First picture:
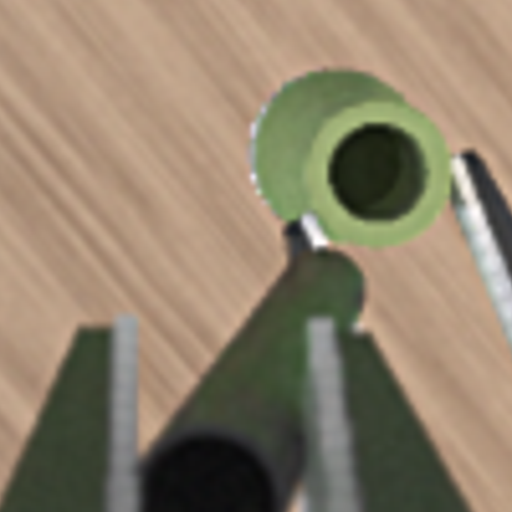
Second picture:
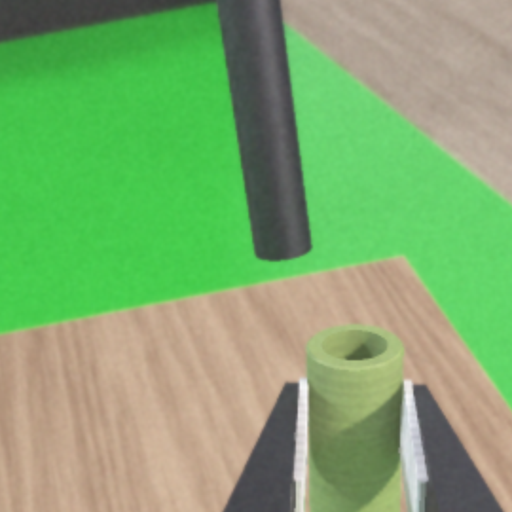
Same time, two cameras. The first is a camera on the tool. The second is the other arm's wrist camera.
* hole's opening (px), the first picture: [378, 173]
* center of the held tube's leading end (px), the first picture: [322, 290]
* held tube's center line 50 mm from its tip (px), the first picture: [295, 340]
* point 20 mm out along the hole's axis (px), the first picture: [396, 181]
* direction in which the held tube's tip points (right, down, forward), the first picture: [0.11, -0.05, 0.99]
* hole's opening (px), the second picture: [354, 344]
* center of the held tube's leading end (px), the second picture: [283, 250]
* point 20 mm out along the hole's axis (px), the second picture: [354, 223]
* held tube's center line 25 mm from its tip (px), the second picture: [258, 73]
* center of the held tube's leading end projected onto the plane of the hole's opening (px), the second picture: [287, 367]
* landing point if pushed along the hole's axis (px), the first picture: [310, 276]
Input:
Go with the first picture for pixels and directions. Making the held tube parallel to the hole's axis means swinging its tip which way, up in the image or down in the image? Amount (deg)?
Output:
0 deg
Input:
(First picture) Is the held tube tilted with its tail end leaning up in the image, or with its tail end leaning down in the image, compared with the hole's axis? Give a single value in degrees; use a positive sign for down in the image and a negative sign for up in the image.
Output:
0
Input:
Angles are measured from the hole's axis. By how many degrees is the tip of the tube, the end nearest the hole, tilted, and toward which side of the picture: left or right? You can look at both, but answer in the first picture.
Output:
6° to the right
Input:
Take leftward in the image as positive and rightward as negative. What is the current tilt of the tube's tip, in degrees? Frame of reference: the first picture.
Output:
-6°
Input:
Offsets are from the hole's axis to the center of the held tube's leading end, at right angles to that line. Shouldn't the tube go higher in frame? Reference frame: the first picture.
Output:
Yes
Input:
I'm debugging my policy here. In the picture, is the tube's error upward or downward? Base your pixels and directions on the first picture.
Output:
Downward
